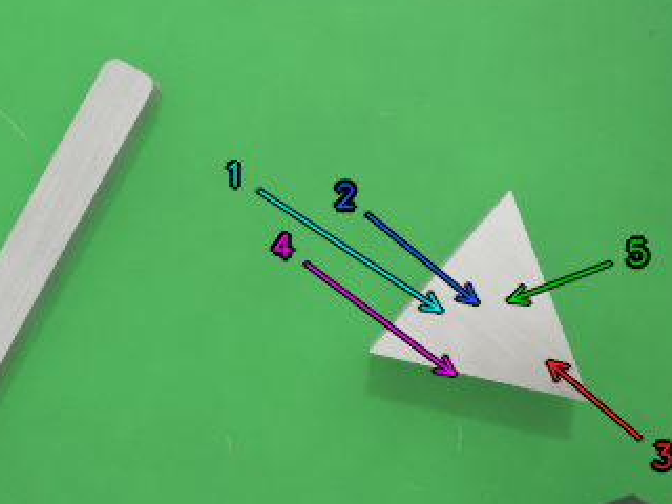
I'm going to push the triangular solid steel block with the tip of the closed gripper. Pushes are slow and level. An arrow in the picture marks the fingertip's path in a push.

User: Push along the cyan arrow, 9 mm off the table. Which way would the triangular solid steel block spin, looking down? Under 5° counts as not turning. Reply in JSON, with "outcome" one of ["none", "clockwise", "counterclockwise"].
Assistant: {"outcome": "counterclockwise"}
